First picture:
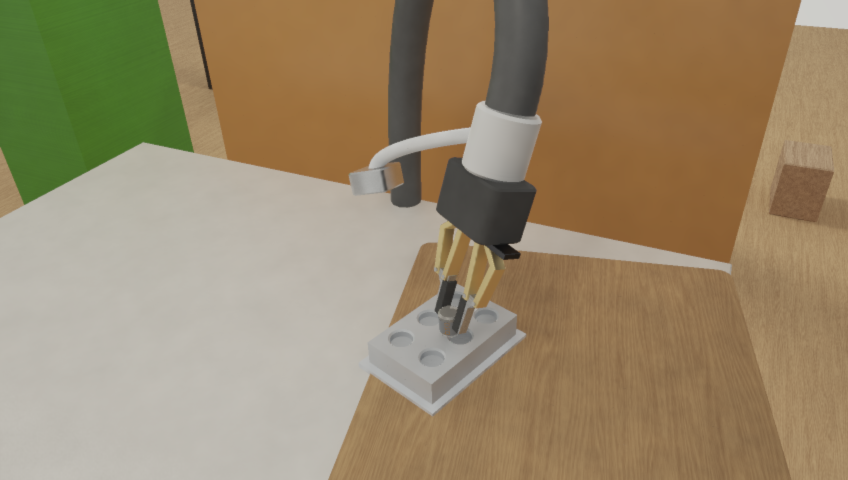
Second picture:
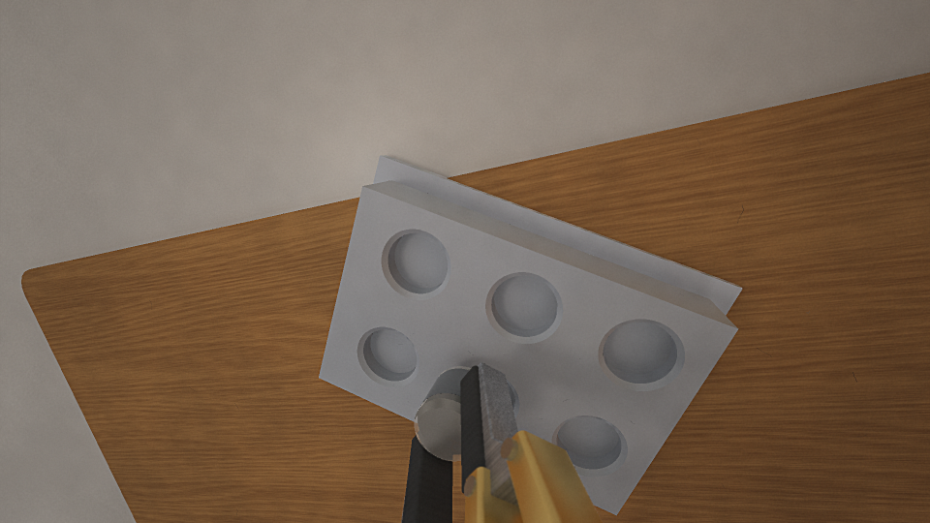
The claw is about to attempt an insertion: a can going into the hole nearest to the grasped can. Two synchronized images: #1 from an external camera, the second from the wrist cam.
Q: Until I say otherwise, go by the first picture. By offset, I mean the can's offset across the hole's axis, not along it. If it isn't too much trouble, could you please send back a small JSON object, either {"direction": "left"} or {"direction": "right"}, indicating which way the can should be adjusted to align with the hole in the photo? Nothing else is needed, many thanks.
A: {"direction": "right"}
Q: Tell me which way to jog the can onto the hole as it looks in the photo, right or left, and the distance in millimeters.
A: Right, 10 millimeters
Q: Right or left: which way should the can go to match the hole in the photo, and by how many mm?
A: Right, 10 mm
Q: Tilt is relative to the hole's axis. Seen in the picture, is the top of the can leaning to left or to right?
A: left
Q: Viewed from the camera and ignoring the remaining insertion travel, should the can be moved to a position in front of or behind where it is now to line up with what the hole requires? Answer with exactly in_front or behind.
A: behind
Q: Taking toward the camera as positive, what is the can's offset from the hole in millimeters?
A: 3 mm
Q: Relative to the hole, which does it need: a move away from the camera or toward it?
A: away
